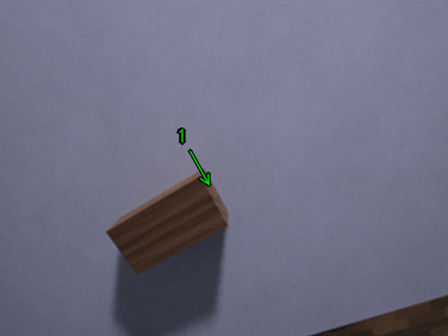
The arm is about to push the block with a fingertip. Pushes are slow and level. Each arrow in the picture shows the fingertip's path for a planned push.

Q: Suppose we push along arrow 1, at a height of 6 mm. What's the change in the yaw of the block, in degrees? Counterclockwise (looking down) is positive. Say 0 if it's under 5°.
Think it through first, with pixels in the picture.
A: The push goes from (190, 150) to (208, 184).
In the picture, it goes mostly down.
The center of mass is at (170, 220). Projected to the push's height, it's at (173, 215).
The push's line passes right of the center of mass.
Pushing down, right of the center of mass, turns it clockwise.
Answer: -25
